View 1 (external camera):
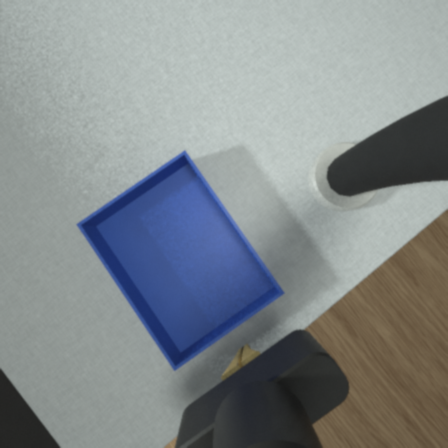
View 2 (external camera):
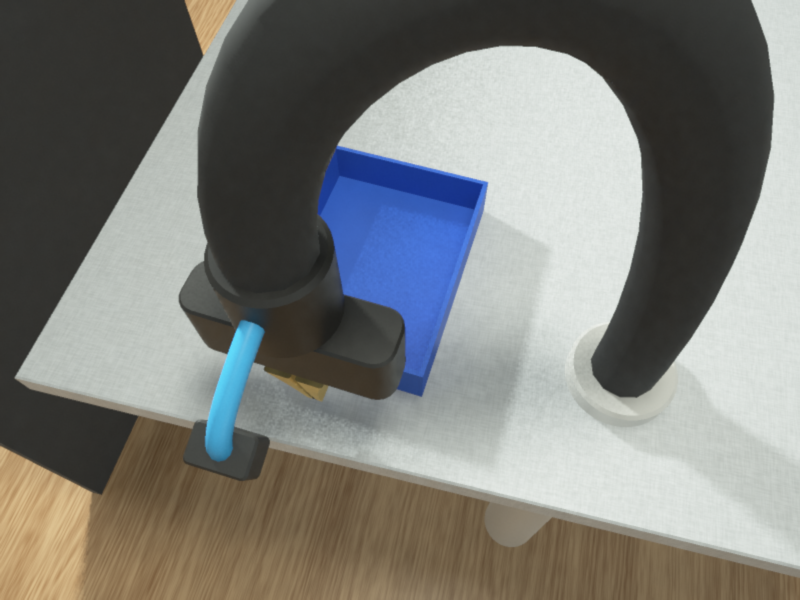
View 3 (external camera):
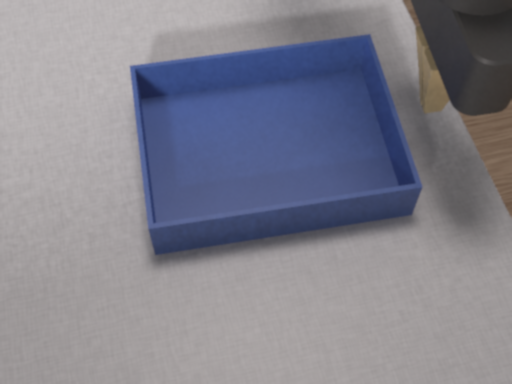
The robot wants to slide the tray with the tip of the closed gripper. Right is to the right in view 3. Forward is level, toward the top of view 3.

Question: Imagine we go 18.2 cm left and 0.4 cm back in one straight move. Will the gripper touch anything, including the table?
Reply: Yes.
